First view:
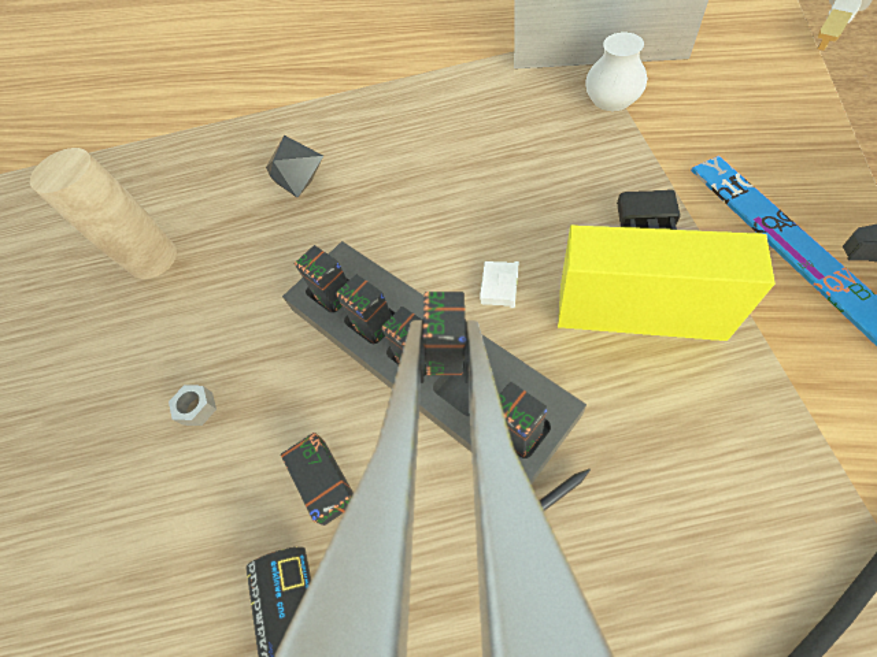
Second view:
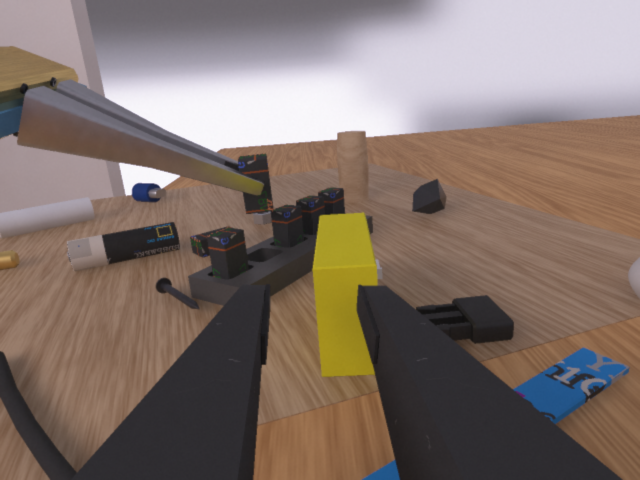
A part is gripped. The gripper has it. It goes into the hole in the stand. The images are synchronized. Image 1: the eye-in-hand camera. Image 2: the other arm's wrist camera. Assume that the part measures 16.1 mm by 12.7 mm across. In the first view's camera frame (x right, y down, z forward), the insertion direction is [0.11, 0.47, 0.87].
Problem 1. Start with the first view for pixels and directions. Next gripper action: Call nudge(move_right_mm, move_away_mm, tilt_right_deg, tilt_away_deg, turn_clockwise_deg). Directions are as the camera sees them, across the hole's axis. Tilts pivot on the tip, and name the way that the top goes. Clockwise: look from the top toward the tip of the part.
nudge(4.4, -2.6, -6, 2, -50)
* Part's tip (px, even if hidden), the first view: (444, 355)
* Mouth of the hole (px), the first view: (463, 387)
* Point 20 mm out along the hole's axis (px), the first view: (459, 366)
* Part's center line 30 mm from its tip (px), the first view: (444, 315)
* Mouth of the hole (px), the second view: (262, 254)
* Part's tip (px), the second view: (259, 209)
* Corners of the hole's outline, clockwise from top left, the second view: (238, 258), (262, 247), (285, 250), (262, 262)
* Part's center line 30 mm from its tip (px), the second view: (252, 159)
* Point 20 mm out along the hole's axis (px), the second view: (258, 222)
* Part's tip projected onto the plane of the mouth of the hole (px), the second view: (264, 251)
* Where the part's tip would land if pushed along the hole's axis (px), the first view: (451, 383)
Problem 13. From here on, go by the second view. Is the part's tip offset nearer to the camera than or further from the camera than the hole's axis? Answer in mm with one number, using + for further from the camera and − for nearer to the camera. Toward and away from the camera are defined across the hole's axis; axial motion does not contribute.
4.8
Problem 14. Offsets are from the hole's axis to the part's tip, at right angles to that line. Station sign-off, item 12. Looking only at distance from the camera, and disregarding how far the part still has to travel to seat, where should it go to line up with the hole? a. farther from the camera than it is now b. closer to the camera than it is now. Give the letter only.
b
